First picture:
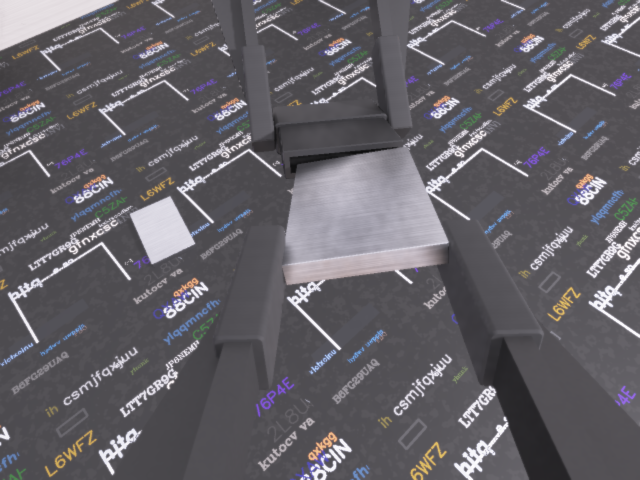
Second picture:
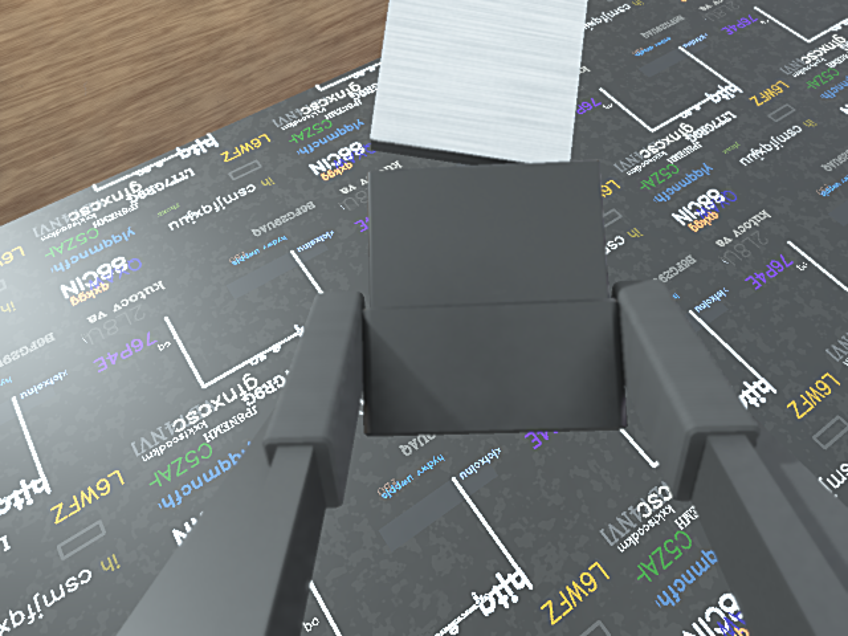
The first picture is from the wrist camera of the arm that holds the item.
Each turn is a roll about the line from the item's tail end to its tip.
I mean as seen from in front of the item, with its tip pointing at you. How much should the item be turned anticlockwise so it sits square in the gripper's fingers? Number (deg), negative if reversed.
+8
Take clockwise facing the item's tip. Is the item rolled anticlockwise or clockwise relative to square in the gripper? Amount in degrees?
8 deg clockwise
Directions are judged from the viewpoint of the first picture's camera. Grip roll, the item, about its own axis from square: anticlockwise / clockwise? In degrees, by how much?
8 deg anticlockwise
